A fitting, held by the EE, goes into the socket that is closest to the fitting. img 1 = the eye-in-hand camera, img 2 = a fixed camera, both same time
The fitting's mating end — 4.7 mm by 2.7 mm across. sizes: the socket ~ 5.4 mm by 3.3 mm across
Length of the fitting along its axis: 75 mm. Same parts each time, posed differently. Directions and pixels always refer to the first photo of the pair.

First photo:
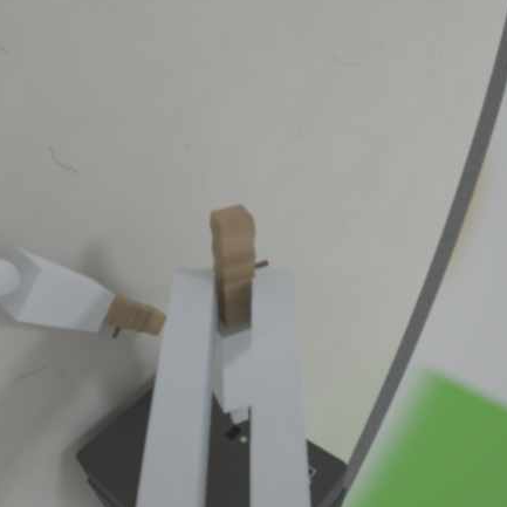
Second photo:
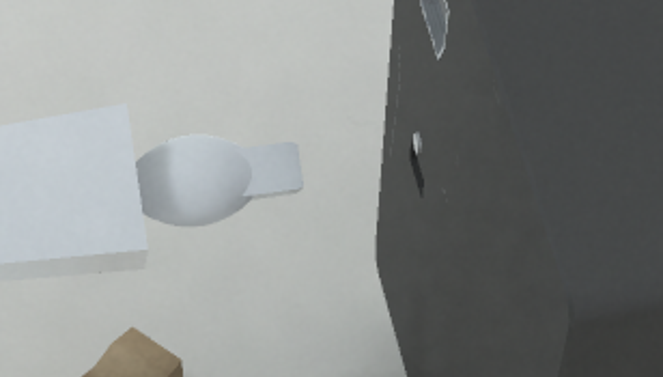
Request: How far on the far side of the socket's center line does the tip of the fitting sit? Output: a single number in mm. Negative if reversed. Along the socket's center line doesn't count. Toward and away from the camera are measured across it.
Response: -2
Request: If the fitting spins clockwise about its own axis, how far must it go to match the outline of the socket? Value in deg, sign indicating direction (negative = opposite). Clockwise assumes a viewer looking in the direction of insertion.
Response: -25.9
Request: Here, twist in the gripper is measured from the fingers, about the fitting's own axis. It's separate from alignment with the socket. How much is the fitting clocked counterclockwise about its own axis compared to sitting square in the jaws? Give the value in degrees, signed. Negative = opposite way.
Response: +25.3
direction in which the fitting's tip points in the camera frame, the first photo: [0.00, 0.81, 0.58]
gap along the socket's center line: 12 mm

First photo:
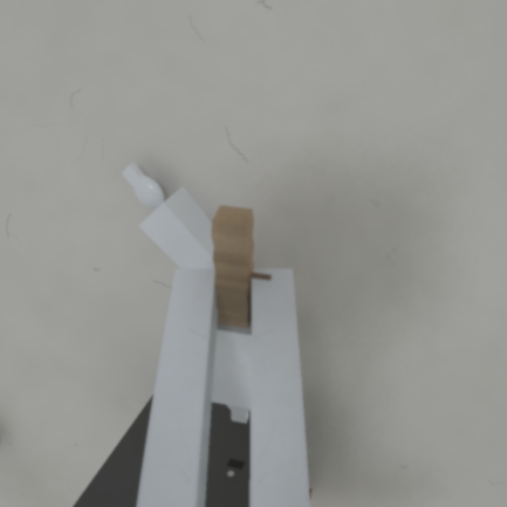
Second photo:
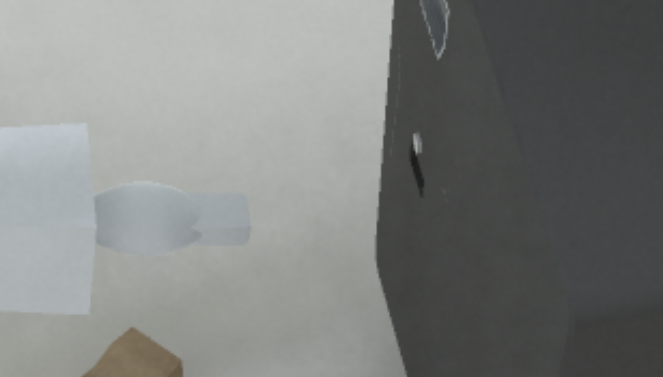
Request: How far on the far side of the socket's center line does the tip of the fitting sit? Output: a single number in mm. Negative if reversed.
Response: +4
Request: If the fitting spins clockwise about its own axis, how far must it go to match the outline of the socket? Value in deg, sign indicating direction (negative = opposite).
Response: +7.2
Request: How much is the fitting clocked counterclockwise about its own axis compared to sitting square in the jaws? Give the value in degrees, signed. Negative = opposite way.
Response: -11.9
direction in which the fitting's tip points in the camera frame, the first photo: [0.00, 0.81, 0.58]
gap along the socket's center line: 17 mm
